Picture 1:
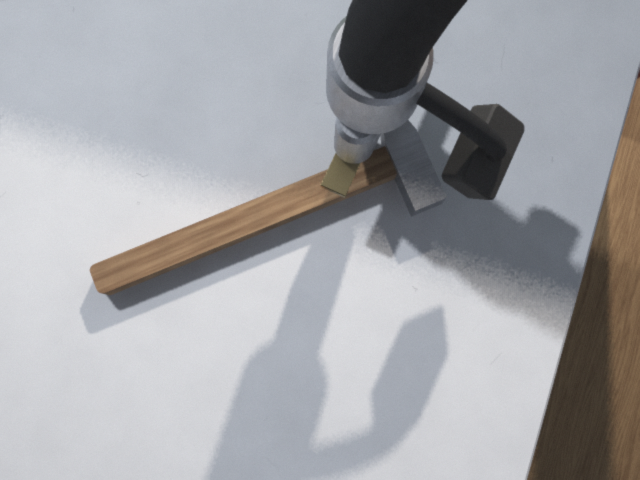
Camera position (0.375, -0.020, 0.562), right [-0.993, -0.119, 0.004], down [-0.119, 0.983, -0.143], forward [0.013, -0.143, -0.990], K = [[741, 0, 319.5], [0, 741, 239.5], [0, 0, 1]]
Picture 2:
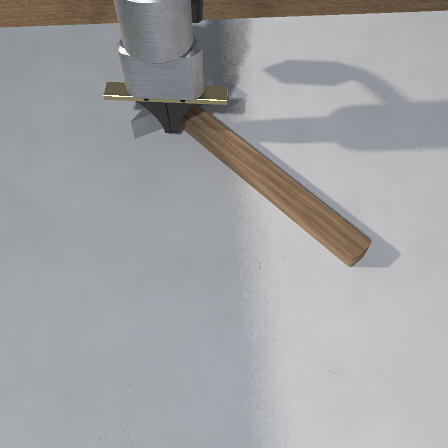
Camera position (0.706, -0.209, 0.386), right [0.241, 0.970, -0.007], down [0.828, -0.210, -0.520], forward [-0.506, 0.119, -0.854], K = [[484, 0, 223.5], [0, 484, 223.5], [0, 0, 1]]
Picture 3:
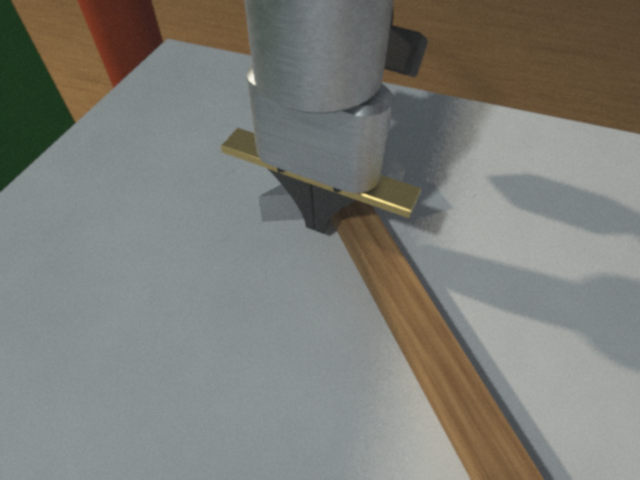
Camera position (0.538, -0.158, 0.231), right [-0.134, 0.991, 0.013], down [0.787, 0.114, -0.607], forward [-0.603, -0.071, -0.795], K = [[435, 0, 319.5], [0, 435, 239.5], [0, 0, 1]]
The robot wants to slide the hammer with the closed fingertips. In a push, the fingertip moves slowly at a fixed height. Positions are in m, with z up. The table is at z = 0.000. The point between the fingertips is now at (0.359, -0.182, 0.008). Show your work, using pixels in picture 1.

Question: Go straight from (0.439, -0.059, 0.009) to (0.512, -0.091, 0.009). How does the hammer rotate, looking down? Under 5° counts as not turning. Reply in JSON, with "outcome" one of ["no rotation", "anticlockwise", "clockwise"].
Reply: Center of mass: (385, 167)
Path: (238, 284) to (147, 230)
Looking along the push, its line passes 0.132 m left of the center of mass.
Pushing on the left turns it clockwise.
Answer: {"outcome": "clockwise"}
